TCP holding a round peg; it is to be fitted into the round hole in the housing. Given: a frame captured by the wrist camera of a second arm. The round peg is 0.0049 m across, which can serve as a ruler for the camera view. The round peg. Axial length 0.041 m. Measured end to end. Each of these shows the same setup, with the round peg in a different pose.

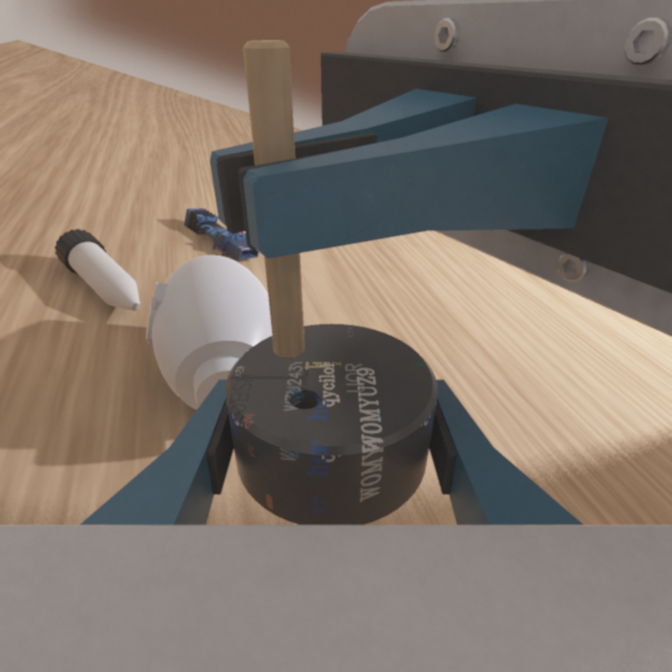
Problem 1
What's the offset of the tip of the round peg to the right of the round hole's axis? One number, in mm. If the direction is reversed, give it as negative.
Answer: -2.2

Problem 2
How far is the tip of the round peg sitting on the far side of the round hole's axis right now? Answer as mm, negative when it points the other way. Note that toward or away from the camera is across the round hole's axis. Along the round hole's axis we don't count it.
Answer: -1.4
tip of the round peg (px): (289, 350)

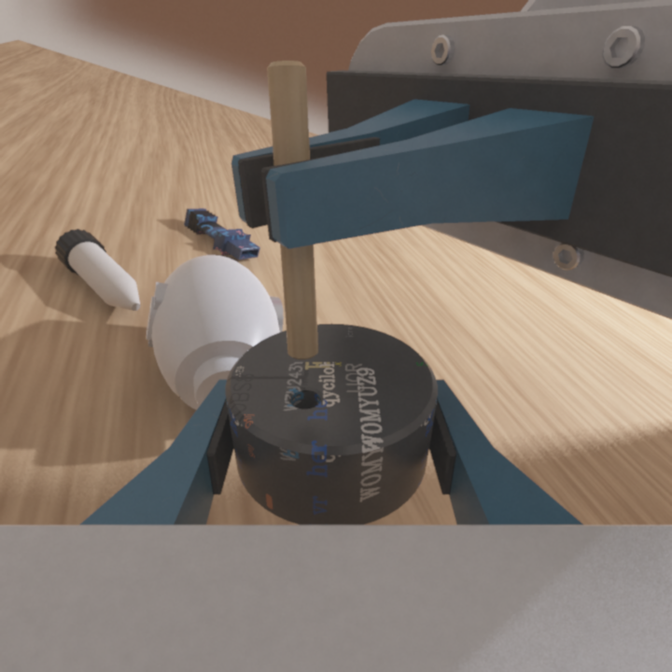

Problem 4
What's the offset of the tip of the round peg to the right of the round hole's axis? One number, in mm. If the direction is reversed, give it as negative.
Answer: -0.1

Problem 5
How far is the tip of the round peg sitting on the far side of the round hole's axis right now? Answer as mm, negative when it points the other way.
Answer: 0.0
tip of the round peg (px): (303, 354)

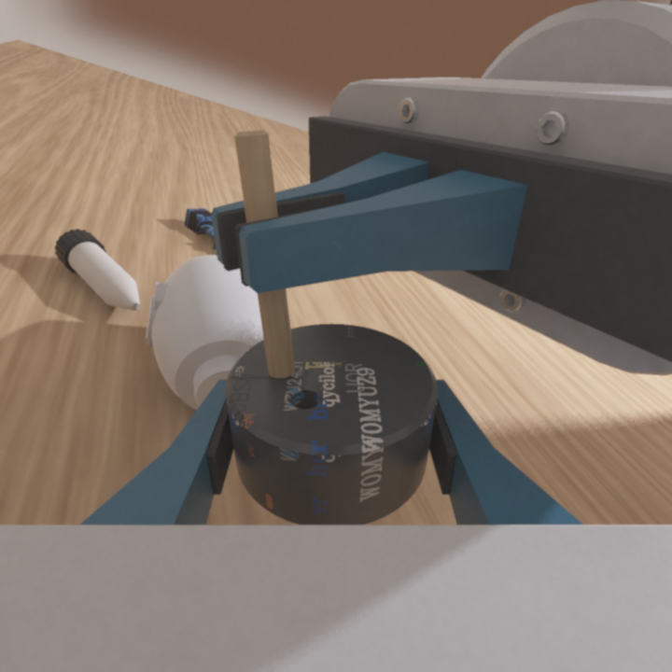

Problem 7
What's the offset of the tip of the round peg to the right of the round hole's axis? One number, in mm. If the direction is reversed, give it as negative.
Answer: -3.8

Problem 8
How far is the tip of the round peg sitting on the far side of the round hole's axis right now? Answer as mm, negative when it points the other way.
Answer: 6.9
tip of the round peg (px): (282, 373)

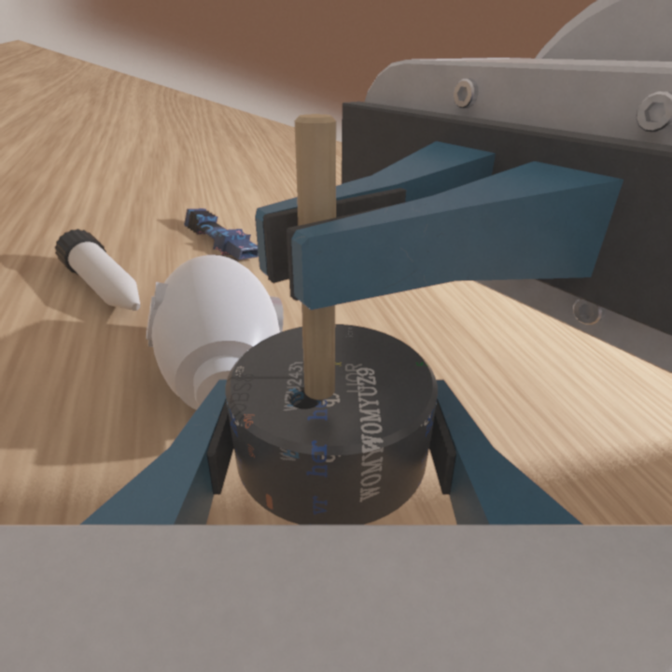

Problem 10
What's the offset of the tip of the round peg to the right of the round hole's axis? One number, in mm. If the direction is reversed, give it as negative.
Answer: 2.4

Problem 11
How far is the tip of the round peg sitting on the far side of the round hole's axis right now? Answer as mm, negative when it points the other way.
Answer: -2.9
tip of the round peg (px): (319, 392)

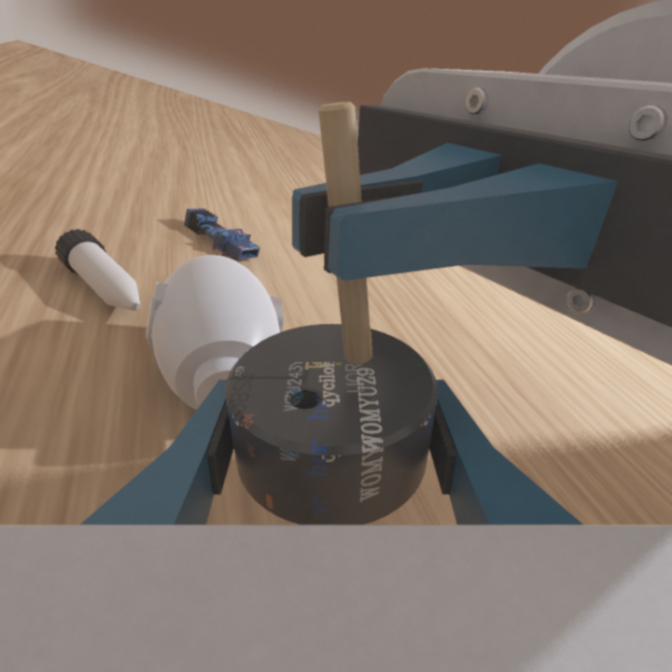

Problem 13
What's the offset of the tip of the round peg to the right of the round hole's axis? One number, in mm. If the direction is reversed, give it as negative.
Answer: 9.3

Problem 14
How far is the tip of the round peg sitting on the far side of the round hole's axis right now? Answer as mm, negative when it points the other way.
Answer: 5.9
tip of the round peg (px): (358, 358)

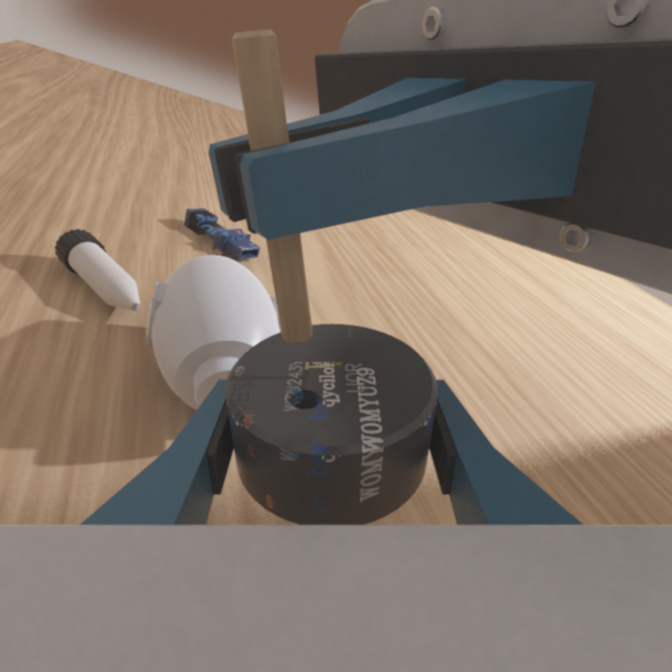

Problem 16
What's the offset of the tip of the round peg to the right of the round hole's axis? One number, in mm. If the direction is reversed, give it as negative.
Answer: -0.8

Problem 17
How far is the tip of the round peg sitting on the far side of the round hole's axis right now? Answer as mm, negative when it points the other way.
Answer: 0.8
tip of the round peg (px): (297, 337)

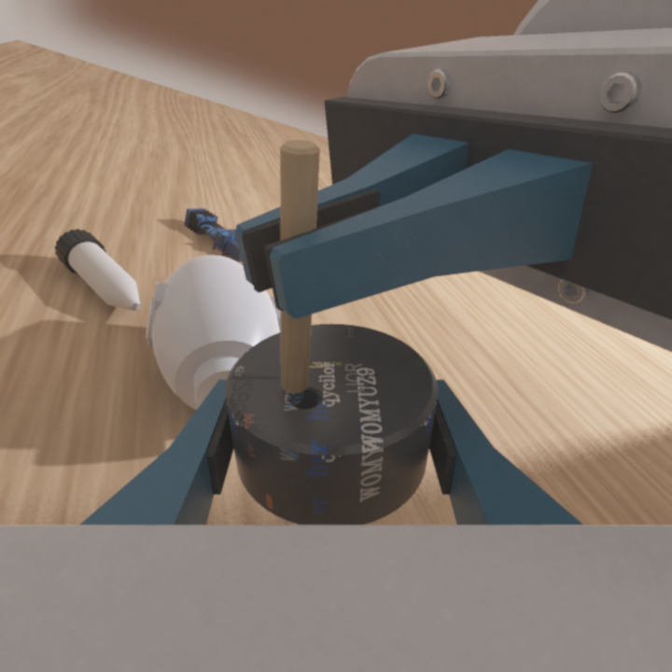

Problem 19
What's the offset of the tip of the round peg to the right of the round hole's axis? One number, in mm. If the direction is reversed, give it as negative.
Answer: -1.8

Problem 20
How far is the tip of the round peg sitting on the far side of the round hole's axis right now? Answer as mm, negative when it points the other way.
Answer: 3.0
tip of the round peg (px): (294, 385)

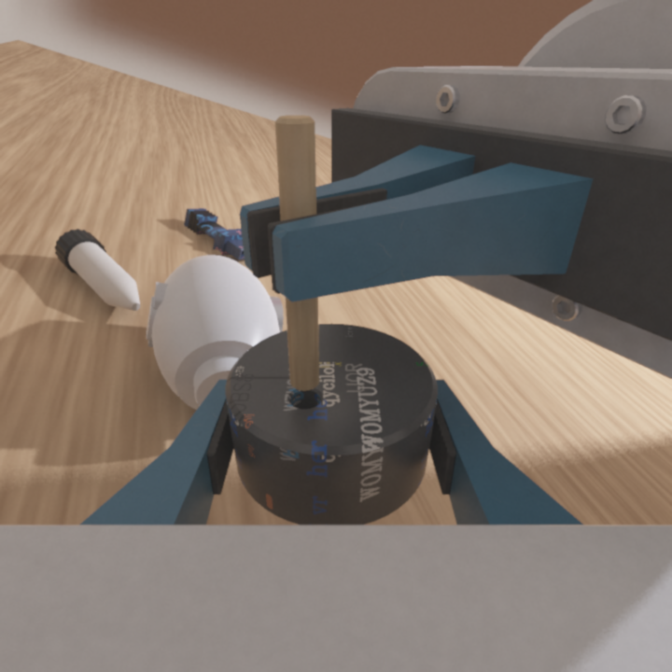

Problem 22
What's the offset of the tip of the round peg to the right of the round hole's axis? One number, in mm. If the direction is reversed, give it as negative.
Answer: 0.0

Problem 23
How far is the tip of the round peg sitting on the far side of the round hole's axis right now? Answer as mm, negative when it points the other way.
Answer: 0.0
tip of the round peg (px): (304, 383)
